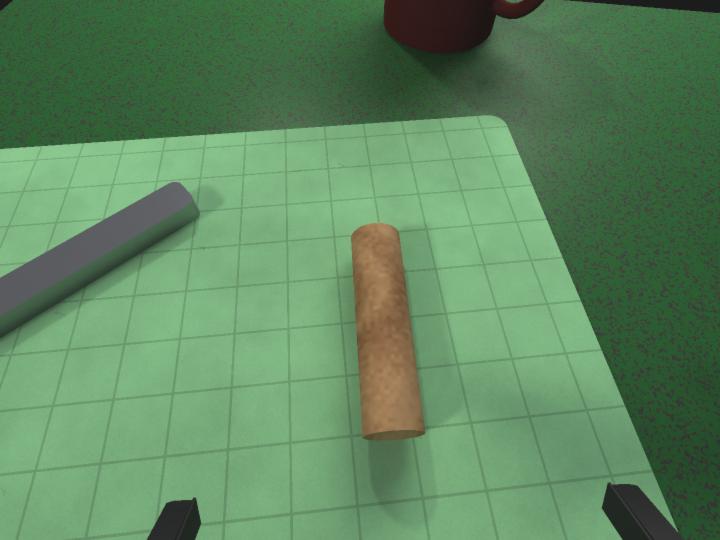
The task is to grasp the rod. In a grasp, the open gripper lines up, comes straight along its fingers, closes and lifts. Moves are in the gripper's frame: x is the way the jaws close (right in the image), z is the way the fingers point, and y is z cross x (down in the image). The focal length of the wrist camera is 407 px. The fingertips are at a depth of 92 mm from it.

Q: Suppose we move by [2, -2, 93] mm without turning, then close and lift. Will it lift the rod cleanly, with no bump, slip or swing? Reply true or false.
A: true

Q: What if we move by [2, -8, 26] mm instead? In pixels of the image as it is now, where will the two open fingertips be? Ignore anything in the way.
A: [234, 407] and [563, 397]

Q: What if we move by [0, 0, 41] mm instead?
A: [243, 395] and [529, 386]

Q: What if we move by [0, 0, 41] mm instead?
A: [243, 395] and [529, 386]
